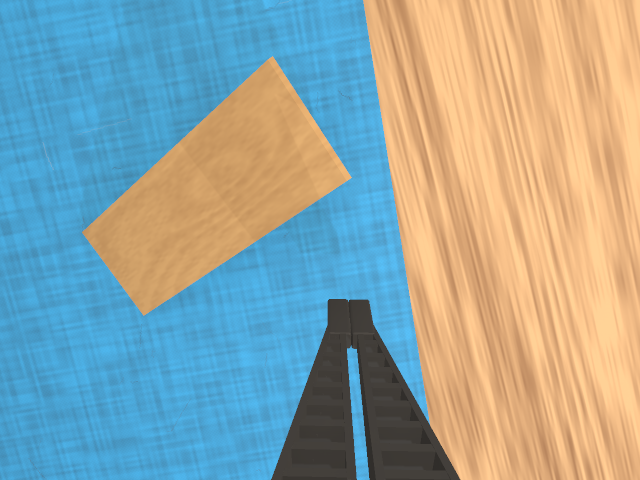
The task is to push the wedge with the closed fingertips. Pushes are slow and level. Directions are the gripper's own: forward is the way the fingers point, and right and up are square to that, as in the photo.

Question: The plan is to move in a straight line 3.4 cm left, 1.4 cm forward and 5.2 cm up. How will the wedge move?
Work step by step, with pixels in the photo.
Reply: The push goes from (348, 306) to (269, 181).
In the photo, it goes mostly up.
The center of mass is at (235, 186).
The push's line passes right of the center of mass.
Pushing up, right of the center of mass, turns it counterclockwise.
Answer: It slides, and turns counterclockwise by about 15° (seen from above).

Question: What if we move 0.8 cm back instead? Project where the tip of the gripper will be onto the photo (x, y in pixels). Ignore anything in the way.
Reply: (349, 316)

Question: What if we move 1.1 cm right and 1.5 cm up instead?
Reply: (376, 275)

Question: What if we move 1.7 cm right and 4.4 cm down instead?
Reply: (381, 385)
